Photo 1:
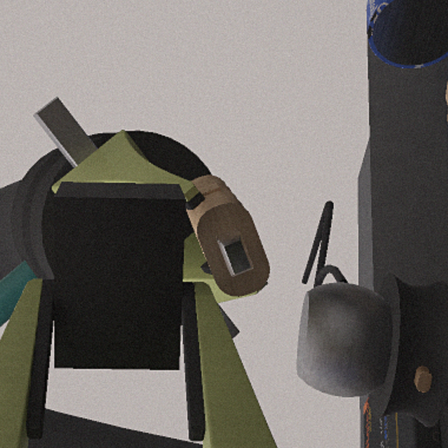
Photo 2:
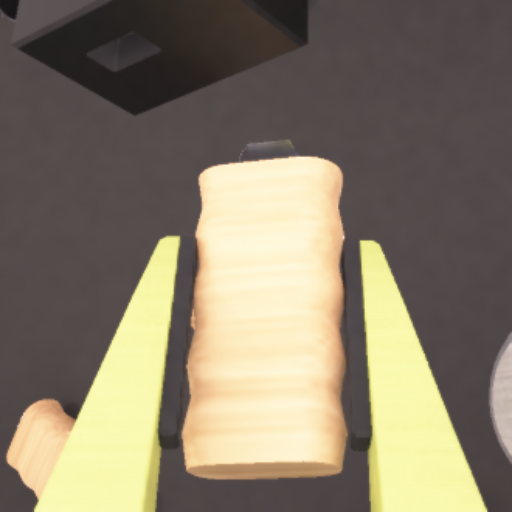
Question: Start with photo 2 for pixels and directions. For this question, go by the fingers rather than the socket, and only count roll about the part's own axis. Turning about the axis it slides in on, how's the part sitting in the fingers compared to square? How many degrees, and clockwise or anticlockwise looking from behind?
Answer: 15 degrees anticlockwise
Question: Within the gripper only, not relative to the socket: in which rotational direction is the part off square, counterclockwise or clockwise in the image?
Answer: Counterclockwise
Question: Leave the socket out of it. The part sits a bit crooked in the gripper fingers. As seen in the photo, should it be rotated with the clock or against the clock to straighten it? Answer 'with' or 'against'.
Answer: with
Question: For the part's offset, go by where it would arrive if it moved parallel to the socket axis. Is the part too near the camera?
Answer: No
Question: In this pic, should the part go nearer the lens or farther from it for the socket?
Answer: Nearer
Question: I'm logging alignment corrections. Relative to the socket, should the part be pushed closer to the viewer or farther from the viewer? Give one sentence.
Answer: It should be pushed closer to the viewer.
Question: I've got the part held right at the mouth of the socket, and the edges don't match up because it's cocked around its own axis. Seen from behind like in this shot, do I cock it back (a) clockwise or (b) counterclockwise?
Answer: b
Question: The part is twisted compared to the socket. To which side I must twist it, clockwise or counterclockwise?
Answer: Counterclockwise
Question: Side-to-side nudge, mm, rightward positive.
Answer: -22 mm
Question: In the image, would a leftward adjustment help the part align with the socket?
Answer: Yes
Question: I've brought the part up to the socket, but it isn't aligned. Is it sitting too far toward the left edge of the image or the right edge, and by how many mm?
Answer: The right edge, 22 mm
